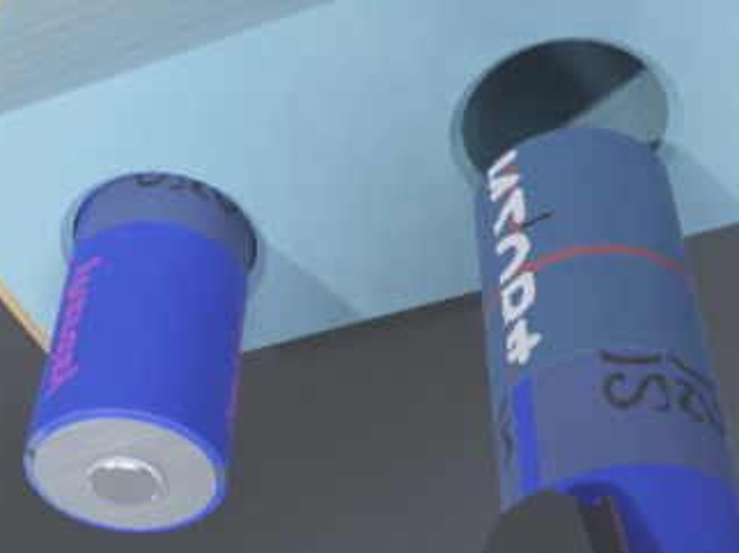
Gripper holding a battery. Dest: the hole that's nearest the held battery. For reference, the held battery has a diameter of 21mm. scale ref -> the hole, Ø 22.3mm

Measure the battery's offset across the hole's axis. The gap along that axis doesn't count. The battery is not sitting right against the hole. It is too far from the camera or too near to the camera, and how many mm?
Too far from the camera, by 5 mm.

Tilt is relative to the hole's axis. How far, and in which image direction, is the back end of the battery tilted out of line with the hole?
2° to the right

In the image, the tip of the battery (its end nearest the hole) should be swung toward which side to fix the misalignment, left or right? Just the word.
right

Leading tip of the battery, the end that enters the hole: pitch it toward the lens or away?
Away

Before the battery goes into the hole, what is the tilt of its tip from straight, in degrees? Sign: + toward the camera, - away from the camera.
+2°
